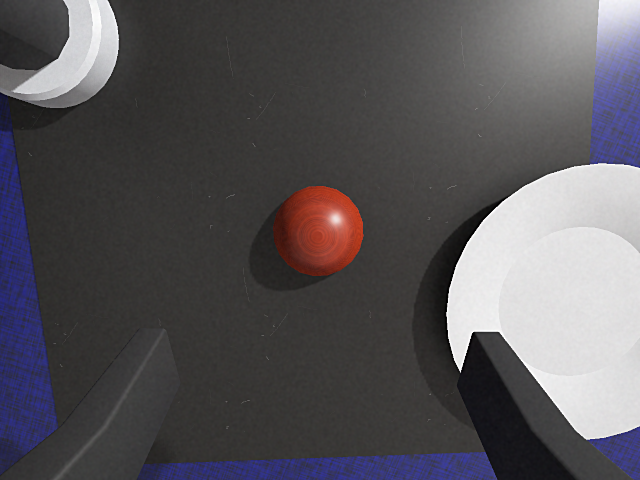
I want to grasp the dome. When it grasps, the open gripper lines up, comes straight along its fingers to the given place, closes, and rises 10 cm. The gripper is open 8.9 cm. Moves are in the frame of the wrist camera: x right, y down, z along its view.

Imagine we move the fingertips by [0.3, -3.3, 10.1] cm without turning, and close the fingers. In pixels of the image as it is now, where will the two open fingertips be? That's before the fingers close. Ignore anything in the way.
[251, 245] and [395, 246]

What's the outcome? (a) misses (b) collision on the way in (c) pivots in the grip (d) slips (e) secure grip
d

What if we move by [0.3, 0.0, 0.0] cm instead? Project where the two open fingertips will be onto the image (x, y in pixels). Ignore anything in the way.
[182, 356] and [472, 359]

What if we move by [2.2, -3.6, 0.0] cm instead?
[246, 241] and [536, 244]

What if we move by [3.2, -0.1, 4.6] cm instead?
[291, 318] and [489, 320]
